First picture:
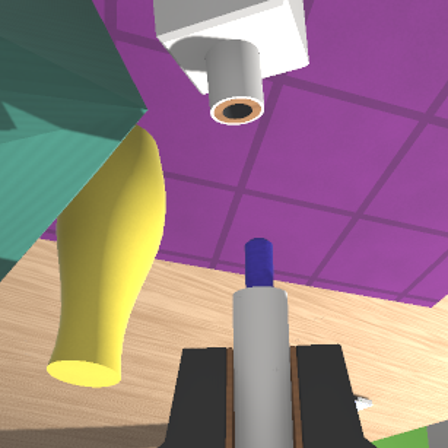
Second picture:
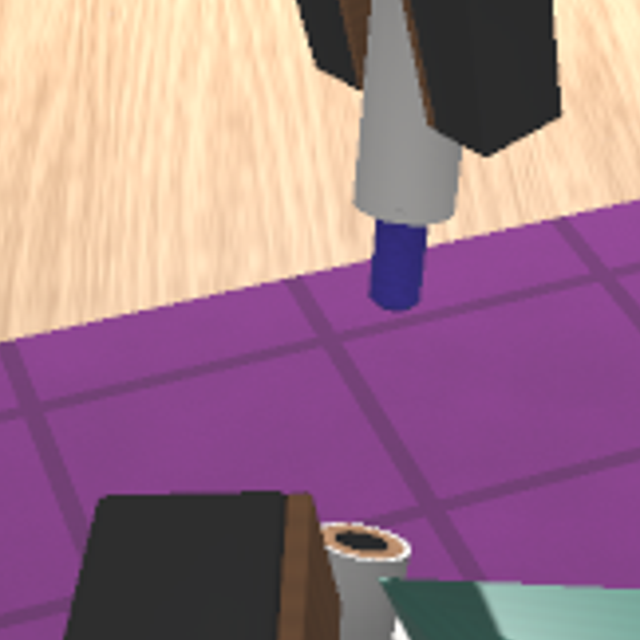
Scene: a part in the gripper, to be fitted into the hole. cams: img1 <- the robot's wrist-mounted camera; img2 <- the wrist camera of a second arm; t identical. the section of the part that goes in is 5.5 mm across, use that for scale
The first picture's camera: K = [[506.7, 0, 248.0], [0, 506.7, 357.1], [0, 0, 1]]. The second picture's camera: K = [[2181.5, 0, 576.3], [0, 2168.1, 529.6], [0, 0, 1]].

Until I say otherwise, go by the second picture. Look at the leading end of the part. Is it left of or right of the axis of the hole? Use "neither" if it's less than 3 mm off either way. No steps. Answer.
neither
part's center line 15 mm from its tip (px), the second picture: (407, 169)
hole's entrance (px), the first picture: (237, 111)
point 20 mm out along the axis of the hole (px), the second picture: (395, 368)
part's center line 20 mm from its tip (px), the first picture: (261, 340)
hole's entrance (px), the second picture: (361, 541)
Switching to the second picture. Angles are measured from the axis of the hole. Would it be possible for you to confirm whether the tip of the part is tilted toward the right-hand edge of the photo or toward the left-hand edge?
It is tilted toward the right-hand edge.
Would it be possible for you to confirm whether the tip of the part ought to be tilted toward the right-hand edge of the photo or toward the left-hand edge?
It ought to be tilted toward the left-hand edge.
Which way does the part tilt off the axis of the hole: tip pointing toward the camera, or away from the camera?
away
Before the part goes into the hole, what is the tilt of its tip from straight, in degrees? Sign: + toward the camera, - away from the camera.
-9°
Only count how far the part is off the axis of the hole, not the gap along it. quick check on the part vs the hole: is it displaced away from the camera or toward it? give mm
away from the camera, 1.0 mm
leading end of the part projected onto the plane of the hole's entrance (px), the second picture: (348, 536)
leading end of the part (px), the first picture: (258, 241)
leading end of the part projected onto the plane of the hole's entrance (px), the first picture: (246, 109)
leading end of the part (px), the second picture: (393, 304)
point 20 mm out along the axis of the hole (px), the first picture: (246, 210)
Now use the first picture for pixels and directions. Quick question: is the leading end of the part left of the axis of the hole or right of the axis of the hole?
right
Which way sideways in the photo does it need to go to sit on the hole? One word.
left
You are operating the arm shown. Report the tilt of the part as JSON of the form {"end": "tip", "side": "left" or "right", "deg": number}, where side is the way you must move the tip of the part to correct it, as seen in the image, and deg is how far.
{"end": "tip", "side": "left", "deg": 4}
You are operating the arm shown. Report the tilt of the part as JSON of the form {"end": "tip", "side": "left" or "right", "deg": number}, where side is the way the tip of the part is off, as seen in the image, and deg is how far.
{"end": "tip", "side": "right", "deg": 4}
